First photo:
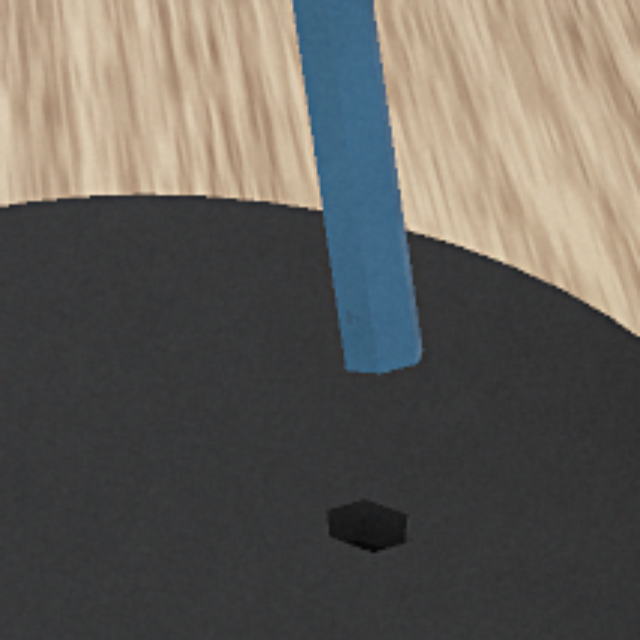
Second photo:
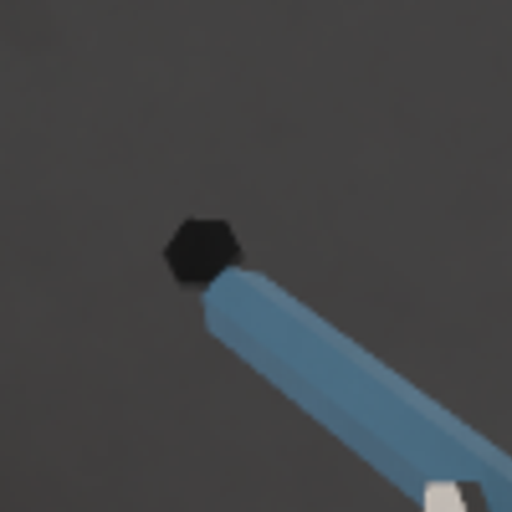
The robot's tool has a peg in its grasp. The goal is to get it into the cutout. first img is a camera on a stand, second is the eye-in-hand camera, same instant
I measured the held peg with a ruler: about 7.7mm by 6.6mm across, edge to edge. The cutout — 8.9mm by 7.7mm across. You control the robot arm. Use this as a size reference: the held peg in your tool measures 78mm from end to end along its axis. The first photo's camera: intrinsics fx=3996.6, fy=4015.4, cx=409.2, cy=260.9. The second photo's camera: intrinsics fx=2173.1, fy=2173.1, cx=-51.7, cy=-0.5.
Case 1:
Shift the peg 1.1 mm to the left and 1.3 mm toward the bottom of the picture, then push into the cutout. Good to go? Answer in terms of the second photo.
No. That move goes the wrong way. Tilt the peg's back end 19° to the left and 8° toward the top of the picture, pivoting on its tip. Turn it 12° anticlockwise, as seen from its back end. Shift the peg 1.1 mm to the left and 1.3 mm toward the top of the picture. Then guide it straight in.
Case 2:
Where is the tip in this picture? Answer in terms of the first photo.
[384, 360]
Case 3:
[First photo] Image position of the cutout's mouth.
[369, 525]
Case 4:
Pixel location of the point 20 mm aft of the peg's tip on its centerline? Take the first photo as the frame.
[354, 149]
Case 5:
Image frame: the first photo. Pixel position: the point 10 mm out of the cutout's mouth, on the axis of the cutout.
[381, 435]
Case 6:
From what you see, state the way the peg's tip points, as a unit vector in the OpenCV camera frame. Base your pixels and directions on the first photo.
[0.14, 0.96, 0.26]
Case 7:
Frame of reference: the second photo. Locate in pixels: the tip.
[234, 302]
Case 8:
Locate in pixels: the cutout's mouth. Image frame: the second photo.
[203, 255]
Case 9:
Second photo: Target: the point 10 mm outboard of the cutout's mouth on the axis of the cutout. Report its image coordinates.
[215, 274]
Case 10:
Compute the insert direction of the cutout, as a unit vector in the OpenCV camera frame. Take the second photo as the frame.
[0.00, -0.08, 1.00]
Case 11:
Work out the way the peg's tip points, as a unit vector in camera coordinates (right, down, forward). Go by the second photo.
[-0.32, -0.22, 0.92]
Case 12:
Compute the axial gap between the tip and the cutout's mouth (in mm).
17.0
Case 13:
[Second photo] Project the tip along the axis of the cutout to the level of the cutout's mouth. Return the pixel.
[214, 267]
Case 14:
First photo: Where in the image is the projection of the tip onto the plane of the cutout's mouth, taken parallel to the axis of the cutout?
[363, 515]
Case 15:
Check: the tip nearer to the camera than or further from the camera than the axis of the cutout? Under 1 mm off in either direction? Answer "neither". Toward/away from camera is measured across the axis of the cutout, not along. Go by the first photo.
Further
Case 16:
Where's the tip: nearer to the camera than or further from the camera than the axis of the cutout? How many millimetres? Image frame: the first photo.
1.6 mm further
